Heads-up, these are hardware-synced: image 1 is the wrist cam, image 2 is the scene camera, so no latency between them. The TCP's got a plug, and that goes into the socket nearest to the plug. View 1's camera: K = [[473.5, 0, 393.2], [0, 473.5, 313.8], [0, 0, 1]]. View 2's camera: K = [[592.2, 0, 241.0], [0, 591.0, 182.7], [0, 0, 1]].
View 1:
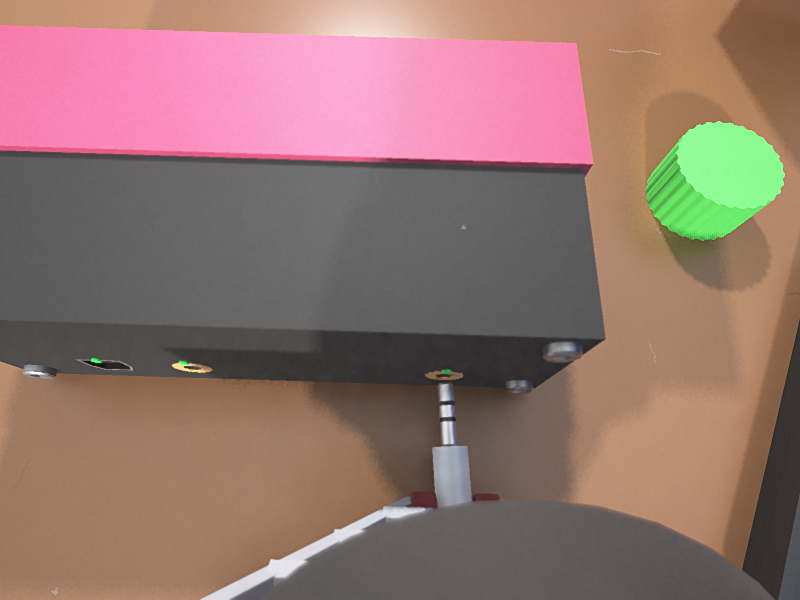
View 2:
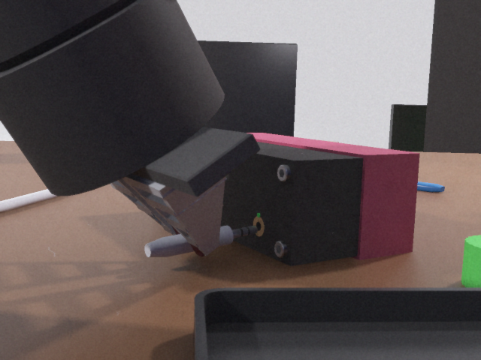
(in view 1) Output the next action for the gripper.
Tilt the plug's tail end 4 degrees left and 4 degrees towards the camera, pivoting on its tip. Shift the plug 1.2 mm towards the camera. Then slide it straight in.
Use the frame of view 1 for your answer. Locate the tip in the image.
(445, 383)
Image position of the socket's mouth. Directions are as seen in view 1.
(444, 375)
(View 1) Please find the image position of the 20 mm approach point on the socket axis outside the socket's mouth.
(444, 468)
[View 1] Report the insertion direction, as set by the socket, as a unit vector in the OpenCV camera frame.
[0.03, -0.94, 0.35]
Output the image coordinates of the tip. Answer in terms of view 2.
(256, 229)
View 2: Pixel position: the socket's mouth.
(258, 226)
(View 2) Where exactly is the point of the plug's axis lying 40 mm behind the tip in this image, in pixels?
(171, 246)
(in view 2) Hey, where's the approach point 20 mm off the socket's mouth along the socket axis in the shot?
(216, 230)
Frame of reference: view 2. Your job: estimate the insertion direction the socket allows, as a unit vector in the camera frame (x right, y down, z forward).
[0.86, -0.05, 0.51]
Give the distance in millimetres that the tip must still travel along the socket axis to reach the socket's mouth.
1.4 mm
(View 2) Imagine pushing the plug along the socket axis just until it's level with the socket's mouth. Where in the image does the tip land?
(258, 229)
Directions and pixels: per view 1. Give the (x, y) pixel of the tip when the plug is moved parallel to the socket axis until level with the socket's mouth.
(445, 376)
